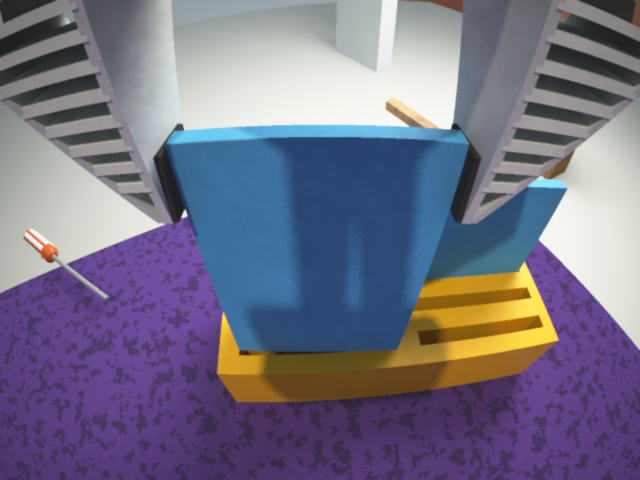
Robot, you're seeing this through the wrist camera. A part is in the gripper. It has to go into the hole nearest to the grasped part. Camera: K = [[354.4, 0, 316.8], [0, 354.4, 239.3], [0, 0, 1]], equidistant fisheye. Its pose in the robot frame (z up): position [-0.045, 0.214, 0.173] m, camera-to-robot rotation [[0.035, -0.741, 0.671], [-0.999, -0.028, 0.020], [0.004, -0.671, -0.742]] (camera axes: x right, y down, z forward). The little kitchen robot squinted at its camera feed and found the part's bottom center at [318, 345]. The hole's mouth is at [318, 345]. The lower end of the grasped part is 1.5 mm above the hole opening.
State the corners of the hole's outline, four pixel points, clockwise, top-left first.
[239, 340], [395, 333], [397, 347], [239, 355]

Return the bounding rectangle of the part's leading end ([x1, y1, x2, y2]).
[239, 337, 397, 350]

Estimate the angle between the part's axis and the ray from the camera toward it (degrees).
26.2 deg

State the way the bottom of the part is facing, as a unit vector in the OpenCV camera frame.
[0.00, 0.69, 0.73]

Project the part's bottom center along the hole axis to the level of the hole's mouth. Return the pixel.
[318, 347]

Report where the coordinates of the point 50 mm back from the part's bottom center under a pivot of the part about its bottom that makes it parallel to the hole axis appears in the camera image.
[319, 271]

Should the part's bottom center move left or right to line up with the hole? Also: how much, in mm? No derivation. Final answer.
Right, 0.1 mm

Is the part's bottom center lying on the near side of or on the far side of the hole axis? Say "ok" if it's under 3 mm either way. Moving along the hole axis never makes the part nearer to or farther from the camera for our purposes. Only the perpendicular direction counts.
ok

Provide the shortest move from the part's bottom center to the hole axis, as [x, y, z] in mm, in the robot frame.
[0.7, -0.1, 0.0]

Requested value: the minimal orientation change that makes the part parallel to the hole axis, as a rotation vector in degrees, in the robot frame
[1, -1, 0]

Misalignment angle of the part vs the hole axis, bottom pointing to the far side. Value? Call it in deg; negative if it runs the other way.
-1.2

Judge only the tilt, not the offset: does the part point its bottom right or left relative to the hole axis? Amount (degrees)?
Right, 0.5 deg

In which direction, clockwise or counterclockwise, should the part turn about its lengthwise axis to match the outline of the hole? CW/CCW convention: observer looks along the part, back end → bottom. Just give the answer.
Counterclockwise

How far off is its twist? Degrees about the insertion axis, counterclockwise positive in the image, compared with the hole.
-3.1

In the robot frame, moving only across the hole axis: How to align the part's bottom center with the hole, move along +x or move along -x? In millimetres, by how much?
+x, 0.7 mm
